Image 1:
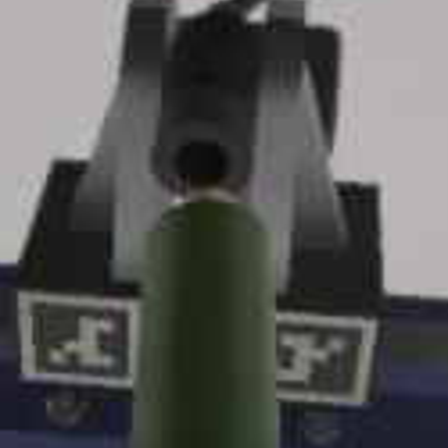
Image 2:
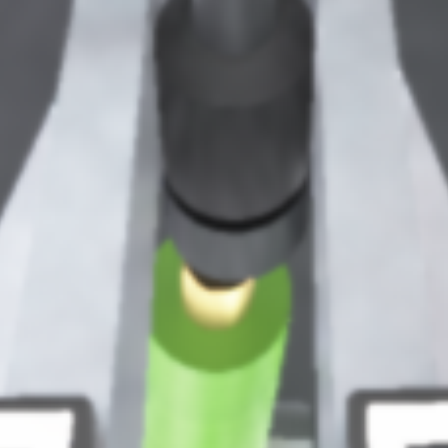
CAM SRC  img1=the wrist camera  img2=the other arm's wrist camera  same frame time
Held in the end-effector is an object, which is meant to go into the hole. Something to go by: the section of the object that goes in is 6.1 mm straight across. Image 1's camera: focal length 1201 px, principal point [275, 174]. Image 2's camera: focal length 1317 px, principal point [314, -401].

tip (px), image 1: [209, 208]
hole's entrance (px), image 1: [201, 163]
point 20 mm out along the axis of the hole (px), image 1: [182, 297]
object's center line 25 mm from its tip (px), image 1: [206, 400]
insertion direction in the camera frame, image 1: [0.04, -0.64, 0.77]
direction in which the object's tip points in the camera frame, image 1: [-0.03, -0.64, 0.77]
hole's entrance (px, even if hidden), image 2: [237, 210]
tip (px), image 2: [220, 257]
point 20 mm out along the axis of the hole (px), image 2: [239, 334]
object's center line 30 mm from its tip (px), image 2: [202, 422]
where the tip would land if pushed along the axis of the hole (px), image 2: [219, 208]
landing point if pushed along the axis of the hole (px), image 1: [215, 163]
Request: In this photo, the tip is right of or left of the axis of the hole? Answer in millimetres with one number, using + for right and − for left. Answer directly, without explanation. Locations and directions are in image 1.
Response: 1.4
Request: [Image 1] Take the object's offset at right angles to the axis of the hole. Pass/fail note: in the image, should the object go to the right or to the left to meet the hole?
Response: To the left
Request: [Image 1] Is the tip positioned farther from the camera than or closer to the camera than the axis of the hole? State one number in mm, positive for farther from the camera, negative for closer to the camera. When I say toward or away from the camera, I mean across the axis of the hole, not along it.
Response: -0.2
